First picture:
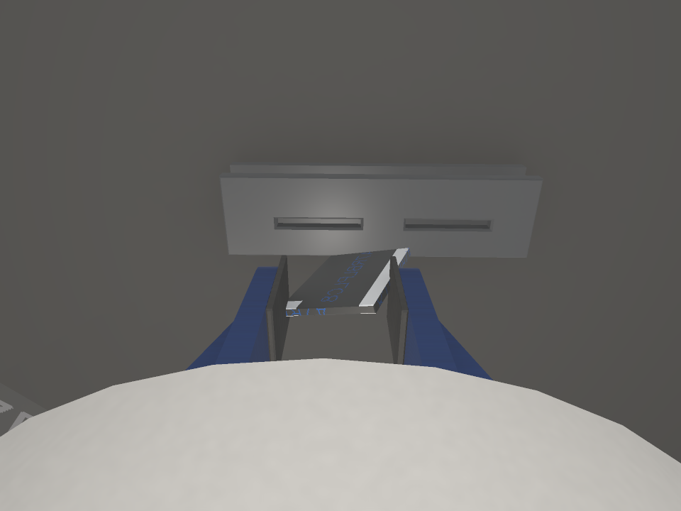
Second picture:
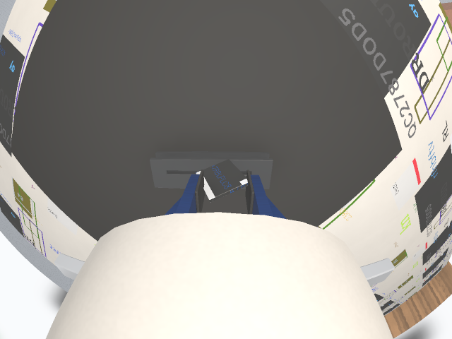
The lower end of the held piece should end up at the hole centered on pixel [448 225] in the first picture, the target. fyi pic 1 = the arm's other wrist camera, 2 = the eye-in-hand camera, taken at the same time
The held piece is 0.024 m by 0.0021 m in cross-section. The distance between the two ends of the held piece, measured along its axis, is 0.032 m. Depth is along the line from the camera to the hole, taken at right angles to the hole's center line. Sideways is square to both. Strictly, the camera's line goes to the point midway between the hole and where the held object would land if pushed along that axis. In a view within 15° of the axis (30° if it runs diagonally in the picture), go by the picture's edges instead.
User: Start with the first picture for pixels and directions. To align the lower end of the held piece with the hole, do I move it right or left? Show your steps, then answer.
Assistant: Leading end at [369, 254], hole at [448, 225]
Gap along the axis ≈ 5.2 mm
Pushed straight in, it lands at [368, 247]
Its miss has a component of 82.9 px left
Scale that way ≈ 3.48 px/mm
Offset = 82.9 / 3.48 = 23.8 mm
Answer: right
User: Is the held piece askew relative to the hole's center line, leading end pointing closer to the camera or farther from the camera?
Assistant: farther
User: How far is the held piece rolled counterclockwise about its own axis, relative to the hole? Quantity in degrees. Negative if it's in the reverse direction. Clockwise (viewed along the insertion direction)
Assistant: 16
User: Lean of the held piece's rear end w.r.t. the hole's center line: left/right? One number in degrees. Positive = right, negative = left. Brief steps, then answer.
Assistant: Leading end at [369, 254]
30 mm back along its center line: [328, 306]
If it were straight, that would be at [376, 312]
The difference has a component of 43.8 px left
At about 4.38 px/mm, that's 43.8 / 4.38 = 10.0 mm
Its rear end leans asin(10.0 / 30) = 19° that way, so its leading end points right
Answer: -19
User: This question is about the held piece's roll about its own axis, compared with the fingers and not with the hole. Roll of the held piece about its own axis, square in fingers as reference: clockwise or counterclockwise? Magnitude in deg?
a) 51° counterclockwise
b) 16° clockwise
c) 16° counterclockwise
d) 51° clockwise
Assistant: c
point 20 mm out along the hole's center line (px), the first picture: [465, 254]
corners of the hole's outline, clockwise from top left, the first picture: [406, 220], [491, 221], [490, 229], [405, 228]
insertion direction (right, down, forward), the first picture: [0.01, -0.43, 0.90]
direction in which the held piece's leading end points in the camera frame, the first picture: [0.37, -0.39, 0.84]
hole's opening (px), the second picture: [182, 172]
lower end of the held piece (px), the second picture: [212, 166]
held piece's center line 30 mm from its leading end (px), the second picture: [229, 189]
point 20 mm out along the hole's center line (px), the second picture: [175, 187]
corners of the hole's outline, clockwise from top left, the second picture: [166, 170], [199, 171], [199, 174], [166, 174]
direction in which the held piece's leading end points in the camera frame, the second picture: [-0.35, -0.42, 0.84]
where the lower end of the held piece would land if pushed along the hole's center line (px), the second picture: [213, 163]
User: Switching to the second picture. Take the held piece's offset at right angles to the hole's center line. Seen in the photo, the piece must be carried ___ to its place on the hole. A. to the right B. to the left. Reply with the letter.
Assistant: B
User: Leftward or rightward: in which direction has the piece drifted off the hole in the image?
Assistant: Rightward
